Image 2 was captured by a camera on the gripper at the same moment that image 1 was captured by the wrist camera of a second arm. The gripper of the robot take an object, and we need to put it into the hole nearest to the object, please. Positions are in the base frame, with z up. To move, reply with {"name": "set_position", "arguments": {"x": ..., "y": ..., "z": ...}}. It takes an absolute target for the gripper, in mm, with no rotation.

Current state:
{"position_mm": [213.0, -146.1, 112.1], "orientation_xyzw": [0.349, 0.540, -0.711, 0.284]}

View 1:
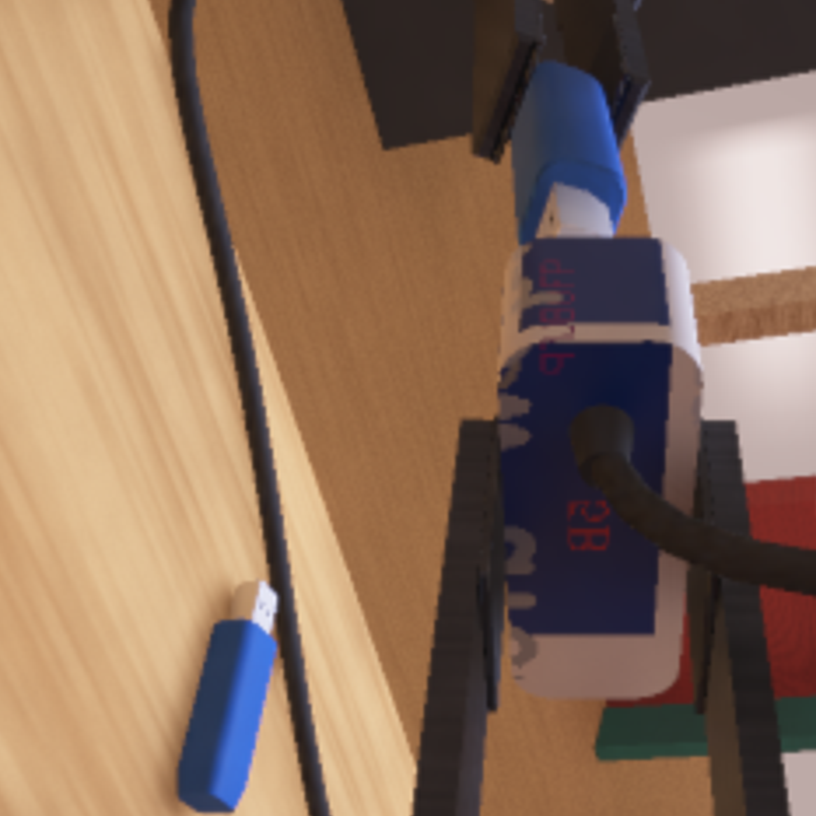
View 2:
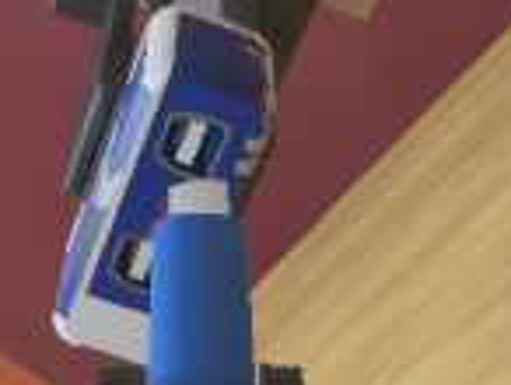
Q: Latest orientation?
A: [0.349, 0.540, -0.711, 0.284]

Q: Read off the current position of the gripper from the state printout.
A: [213.0, -146.1, 112.1]
